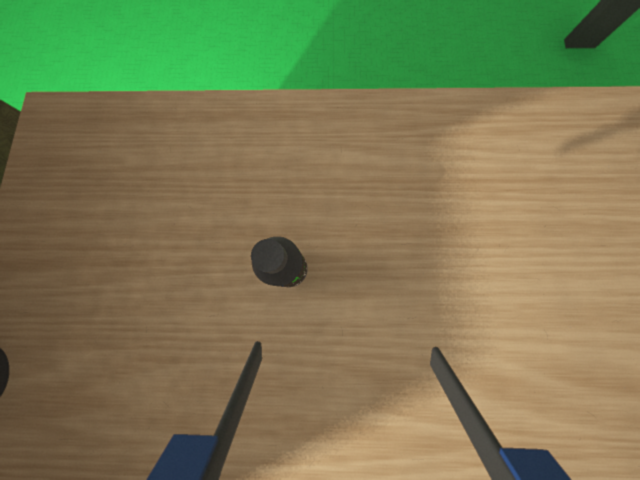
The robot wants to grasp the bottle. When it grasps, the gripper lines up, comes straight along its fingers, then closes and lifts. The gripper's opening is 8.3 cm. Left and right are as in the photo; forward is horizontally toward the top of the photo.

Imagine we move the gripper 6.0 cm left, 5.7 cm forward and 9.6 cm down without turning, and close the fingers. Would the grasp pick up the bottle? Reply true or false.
true
